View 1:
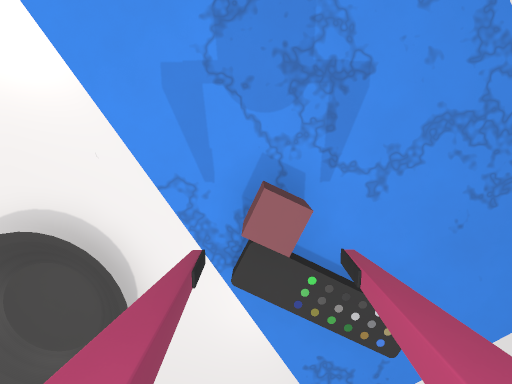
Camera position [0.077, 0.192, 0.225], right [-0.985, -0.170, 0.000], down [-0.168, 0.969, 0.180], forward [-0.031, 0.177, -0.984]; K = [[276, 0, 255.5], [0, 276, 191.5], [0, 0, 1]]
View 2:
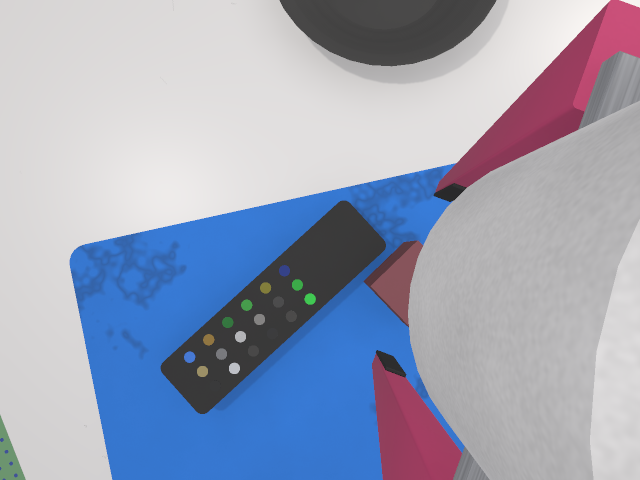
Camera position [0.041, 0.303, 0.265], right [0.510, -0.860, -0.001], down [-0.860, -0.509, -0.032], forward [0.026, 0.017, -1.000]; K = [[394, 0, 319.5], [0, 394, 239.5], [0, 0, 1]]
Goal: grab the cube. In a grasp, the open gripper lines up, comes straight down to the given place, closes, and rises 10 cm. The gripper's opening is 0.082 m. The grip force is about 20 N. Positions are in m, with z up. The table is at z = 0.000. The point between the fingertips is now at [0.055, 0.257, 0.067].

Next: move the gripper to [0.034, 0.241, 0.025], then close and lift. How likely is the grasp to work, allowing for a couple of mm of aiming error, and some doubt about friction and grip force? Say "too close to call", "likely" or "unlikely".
too close to call

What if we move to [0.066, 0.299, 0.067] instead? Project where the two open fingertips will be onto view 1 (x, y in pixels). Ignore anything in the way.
[178, 314] and [308, 314]

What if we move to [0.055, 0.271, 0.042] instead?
[209, 259] and [325, 258]
